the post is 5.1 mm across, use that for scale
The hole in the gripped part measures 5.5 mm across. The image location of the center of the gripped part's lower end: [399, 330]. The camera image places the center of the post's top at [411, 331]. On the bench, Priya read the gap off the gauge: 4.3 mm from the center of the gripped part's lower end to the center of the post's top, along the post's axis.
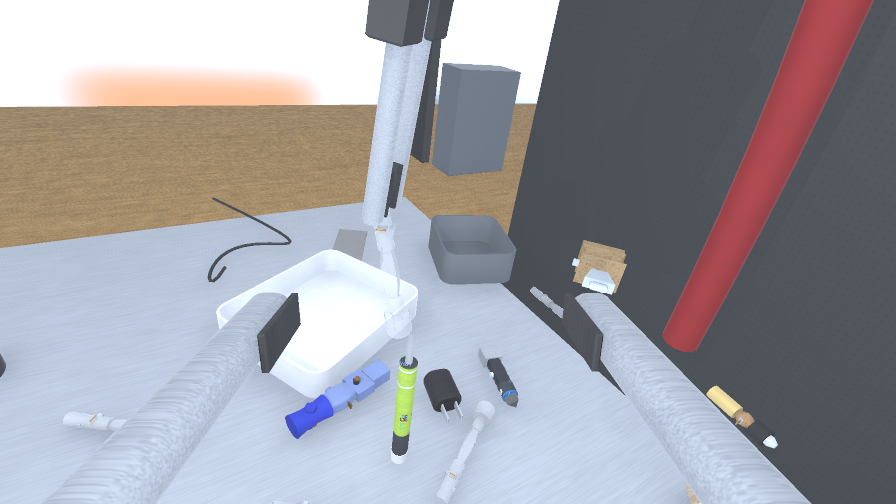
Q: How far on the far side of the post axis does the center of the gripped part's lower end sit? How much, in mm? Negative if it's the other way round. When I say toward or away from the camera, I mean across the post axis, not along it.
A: -4.3

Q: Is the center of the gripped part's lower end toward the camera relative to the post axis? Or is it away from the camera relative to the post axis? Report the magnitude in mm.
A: toward, 4.3 mm

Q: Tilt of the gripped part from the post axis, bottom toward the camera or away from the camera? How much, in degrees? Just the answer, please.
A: away, 2°

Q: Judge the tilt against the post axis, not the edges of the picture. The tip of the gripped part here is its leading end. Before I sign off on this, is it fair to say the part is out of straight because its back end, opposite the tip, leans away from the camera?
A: No

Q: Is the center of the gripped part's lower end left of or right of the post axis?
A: left

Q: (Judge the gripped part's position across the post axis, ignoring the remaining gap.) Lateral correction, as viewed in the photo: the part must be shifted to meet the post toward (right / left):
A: Right
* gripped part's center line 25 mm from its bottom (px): [394, 299]
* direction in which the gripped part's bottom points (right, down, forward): [0.06, 0.84, 0.55]
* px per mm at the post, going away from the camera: 1.1
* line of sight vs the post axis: 48°
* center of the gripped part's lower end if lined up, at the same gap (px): [412, 326]
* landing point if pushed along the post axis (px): [399, 335]
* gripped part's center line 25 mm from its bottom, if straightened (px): [402, 298]
